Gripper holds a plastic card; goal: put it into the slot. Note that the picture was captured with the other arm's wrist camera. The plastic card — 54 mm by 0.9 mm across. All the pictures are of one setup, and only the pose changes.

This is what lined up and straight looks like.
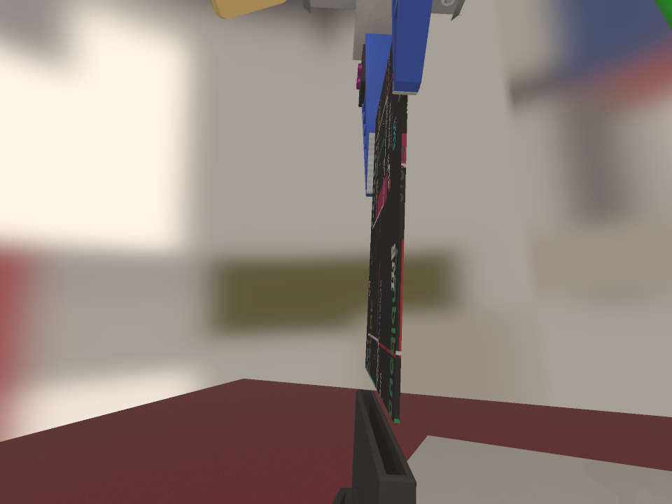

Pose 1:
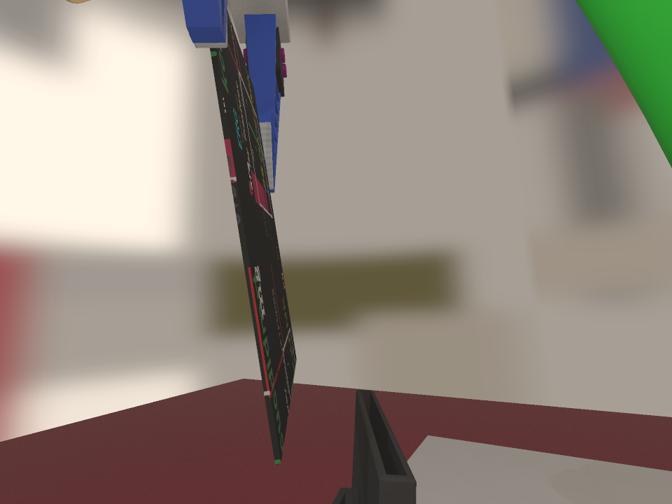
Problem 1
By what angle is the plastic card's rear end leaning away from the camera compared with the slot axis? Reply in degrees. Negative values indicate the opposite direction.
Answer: -9
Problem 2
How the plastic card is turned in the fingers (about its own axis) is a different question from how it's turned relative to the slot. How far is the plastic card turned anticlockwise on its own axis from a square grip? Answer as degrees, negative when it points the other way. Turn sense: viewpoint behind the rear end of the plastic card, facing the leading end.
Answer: -1
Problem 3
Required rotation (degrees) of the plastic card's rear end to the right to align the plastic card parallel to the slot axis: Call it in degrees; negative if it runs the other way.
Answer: 12
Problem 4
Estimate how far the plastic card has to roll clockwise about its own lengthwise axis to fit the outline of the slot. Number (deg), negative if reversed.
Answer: 4
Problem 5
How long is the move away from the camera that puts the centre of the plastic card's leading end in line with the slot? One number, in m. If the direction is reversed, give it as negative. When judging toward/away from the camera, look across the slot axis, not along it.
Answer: 0.002
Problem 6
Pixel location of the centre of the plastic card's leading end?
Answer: (289,394)
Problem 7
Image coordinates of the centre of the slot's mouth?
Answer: (375,418)
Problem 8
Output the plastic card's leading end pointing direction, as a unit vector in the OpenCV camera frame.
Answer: [0.16, 0.99, -0.01]

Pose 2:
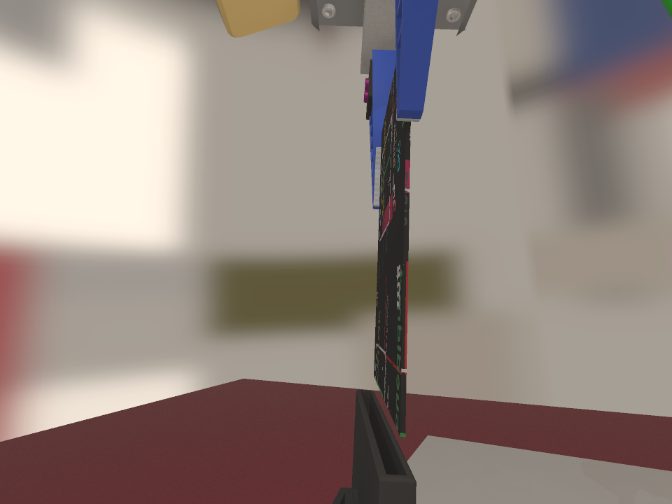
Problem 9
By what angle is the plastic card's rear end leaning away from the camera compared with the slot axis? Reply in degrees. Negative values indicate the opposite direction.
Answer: 0
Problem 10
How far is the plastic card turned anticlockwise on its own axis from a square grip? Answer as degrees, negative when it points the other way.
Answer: 0
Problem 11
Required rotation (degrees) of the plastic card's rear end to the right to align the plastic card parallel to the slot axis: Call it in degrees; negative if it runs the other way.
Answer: 0
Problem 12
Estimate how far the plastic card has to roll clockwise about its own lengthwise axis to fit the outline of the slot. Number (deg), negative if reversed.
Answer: -2
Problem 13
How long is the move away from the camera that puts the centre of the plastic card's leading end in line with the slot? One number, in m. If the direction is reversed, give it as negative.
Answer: -0.004
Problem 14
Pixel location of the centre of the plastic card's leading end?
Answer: (384,398)
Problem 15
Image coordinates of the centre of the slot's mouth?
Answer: (375,418)
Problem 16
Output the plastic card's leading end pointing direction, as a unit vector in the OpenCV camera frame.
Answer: [-0.05, 0.98, -0.17]
